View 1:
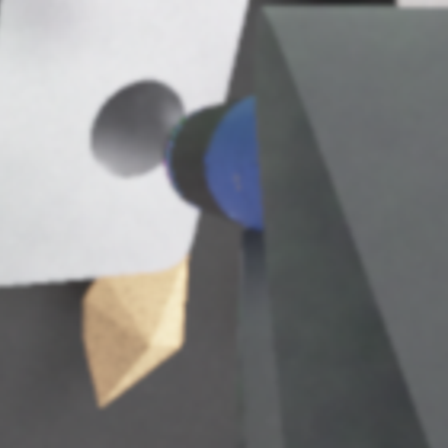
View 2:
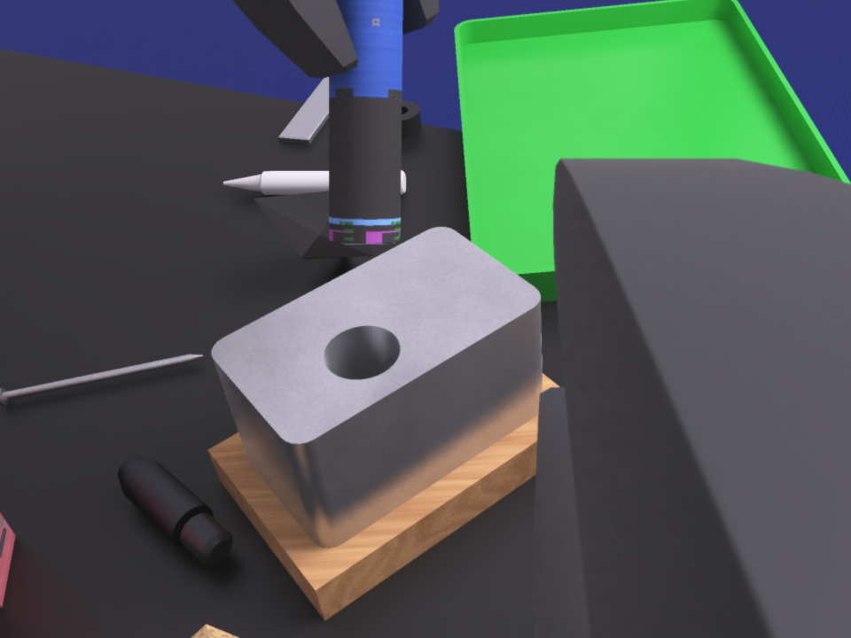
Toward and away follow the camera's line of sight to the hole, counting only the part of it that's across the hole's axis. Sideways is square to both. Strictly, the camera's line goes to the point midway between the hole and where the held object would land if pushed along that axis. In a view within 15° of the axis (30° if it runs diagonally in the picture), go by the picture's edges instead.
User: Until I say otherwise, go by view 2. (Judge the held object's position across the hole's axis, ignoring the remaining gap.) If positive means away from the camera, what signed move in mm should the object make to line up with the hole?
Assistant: -7 mm

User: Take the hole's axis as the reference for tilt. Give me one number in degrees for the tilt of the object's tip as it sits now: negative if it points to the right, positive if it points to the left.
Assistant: +10.7°

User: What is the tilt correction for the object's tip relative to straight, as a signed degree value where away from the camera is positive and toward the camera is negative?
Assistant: +30.9°

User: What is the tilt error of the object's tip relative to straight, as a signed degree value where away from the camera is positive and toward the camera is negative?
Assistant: -30.9°

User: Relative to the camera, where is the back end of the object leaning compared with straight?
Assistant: Away from the camera

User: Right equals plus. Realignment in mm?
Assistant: -6 mm

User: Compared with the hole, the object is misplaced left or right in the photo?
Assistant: Right
